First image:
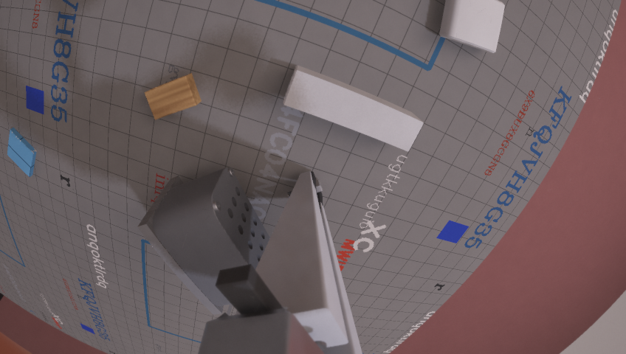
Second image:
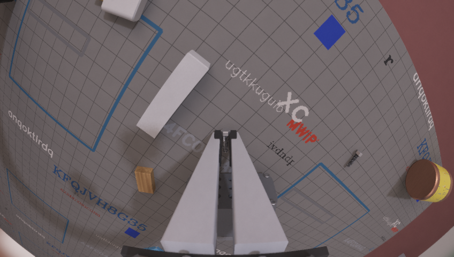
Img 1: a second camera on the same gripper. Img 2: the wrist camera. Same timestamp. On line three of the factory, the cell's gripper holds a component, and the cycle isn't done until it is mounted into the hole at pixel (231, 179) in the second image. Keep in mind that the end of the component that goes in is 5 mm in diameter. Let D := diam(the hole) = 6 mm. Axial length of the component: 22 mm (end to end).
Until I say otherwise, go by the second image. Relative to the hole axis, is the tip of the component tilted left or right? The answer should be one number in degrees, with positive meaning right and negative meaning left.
-0.6
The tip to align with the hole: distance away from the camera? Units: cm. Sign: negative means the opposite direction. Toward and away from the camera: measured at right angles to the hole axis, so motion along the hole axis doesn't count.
-0.96
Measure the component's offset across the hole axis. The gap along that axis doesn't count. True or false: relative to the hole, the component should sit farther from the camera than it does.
False
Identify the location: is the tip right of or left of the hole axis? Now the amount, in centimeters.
Left, 0.57 cm
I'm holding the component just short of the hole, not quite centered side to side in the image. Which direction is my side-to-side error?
Leftward.
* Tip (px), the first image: [288, 195]
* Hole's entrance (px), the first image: [254, 221]
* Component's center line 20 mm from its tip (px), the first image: [317, 186]
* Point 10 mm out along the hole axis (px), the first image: [268, 217]
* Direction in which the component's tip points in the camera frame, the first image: [-0.94, 0.32, 0.09]
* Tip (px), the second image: [225, 151]
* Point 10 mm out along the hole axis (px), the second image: [231, 171]
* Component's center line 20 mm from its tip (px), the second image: [225, 132]
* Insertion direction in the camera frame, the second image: [0.00, 0.88, 0.47]
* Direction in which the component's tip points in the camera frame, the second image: [-0.01, 0.90, 0.43]
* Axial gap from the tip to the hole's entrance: 2.63 cm
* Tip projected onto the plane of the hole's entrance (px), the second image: [225, 172]
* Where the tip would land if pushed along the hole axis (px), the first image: [253, 206]
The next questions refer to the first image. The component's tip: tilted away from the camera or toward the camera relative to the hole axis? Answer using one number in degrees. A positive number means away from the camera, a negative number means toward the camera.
-2.4
